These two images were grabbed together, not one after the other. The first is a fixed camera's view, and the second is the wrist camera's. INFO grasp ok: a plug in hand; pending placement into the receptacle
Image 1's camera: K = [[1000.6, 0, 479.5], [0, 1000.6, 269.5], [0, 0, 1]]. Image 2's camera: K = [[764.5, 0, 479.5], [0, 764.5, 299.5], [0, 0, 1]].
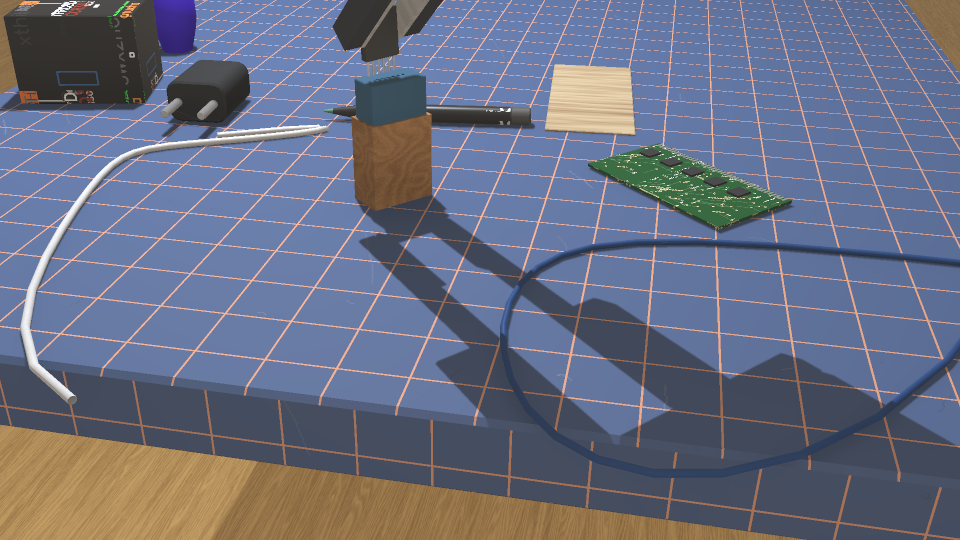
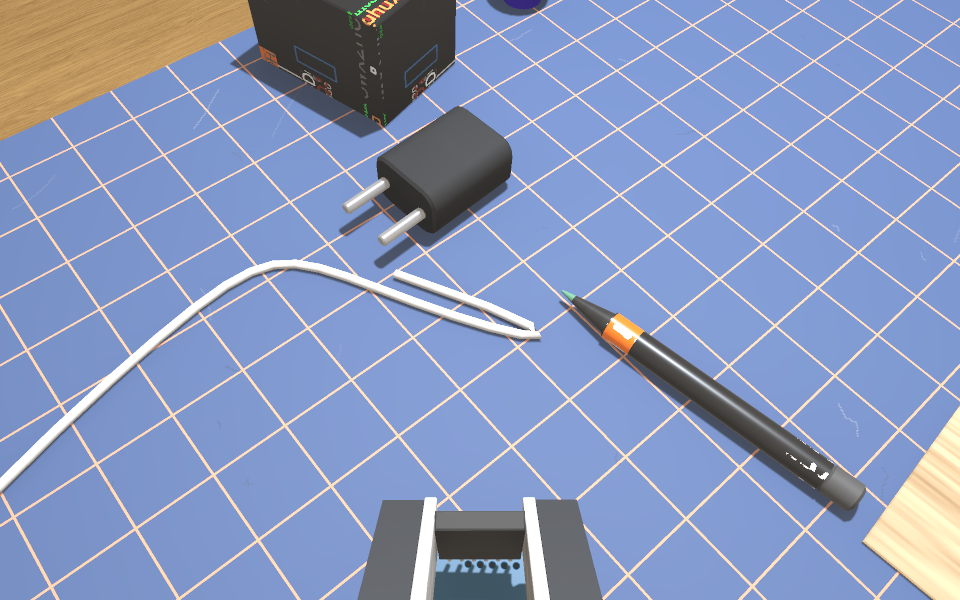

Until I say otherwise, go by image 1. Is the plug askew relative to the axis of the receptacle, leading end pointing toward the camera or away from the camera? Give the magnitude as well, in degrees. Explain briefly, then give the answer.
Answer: If it were straight, the plug would be seen about 72° from end-on
It's seen about 71° from end-on
Its upper end leans 72 - 71 = 1° toward the camera, so its leading end points away from the camera
=> away, 1°
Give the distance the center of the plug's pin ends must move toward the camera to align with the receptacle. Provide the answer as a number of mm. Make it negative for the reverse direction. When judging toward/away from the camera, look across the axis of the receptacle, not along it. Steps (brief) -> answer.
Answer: Image 1: leading end at (381, 72), receptacle at (390, 76)
Image 2: leading end at (479, 559), receptacle at (498, 565)
Let g be the gap along the axis, d the offset away from image 1's camera, and s the offset to the right in image 1
s ≈ -3.6 mm
In image 1 it looks 1.6 mm out along the axis: 0.95 g + 0.3 d = 1.6
In image 2 it looks 0.2 mm out along the axis: 0.24 g + 0.92 d - 0.32 s = 0.2
Solving: g = 2.2 mm, d = -1.6 mm
=> -1.6
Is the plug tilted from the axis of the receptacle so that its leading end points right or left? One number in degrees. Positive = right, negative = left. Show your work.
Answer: Leading end at (381, 72)
10 mm back along its center line: (380, 49)
If it were straight, that would be at (380, 49)
The difference has a component of 0.9 px left
At about 2.44 px/mm, that's 0.9 / 2.44 = 0.4 mm
Its upper end leans asin(0.4 / 10) = 2° that way, so its leading end points right
=> 2
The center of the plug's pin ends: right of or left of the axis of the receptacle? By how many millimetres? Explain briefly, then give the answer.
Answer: Leading end at (381, 72), receptacle at (390, 76)
Gap along the axis ≈ 2.3 mm
Pushed straight in, it lands at (381, 78)
Its miss has a component of 8.7 px left
Scale that way ≈ 2.4 px/mm
Offset = 8.7 / 2.4 = 3.6 mm
=> left, 3.6 mm
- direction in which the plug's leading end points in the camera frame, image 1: [0.02, 0.87, 0.50]
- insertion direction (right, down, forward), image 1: [-0.02, 0.88, 0.48]
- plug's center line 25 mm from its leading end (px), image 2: (479, 523)
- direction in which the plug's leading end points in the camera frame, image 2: [0.00, 0.54, 0.84]
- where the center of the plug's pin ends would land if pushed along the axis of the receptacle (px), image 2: (479, 561)
